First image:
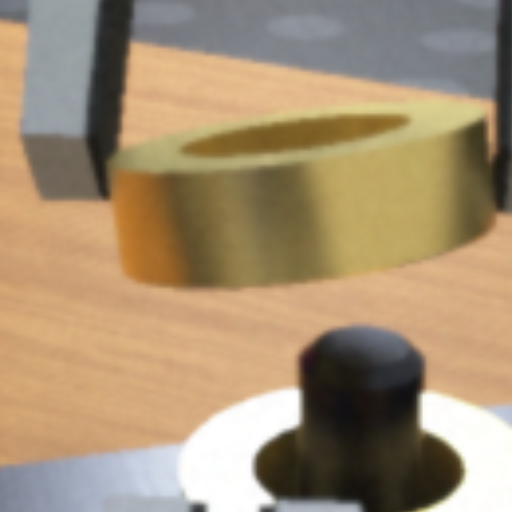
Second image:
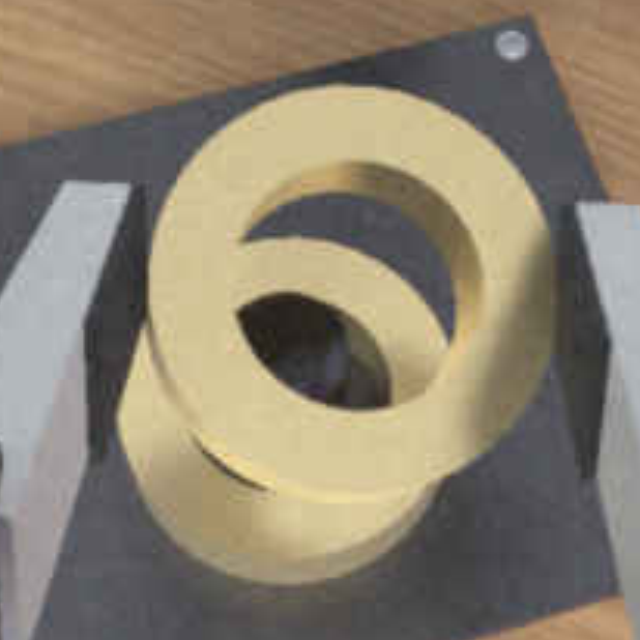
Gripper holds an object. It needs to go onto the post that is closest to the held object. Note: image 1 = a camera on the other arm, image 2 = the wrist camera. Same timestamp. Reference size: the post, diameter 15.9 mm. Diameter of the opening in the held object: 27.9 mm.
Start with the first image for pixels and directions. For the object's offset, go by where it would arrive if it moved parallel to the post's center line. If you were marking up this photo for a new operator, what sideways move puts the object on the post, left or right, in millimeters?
Right, 6.7 mm

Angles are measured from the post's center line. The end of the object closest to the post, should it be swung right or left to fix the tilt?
It should be swung left.

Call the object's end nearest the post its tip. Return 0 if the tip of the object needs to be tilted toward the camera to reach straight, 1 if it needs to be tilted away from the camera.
1

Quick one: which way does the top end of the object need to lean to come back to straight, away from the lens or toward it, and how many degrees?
Toward the lens, 12°

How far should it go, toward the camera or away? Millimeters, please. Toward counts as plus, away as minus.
+0.7 mm

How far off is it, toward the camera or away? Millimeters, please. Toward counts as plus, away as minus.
-0.7 mm

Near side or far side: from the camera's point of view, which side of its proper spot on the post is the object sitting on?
Far side
